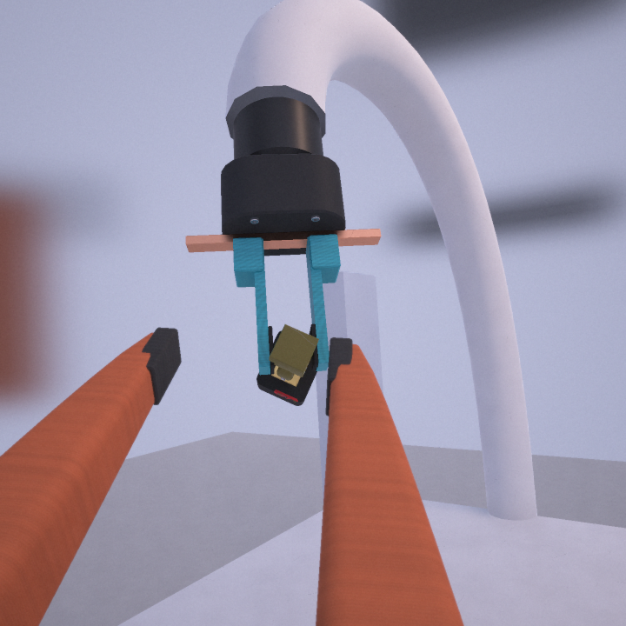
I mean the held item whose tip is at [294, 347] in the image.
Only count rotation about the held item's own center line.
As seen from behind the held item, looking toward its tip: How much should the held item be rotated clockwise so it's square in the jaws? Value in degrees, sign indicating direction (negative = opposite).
28
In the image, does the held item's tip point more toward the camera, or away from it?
toward
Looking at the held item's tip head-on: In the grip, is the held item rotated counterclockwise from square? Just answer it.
no
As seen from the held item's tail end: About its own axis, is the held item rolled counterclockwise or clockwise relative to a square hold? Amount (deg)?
28° counterclockwise
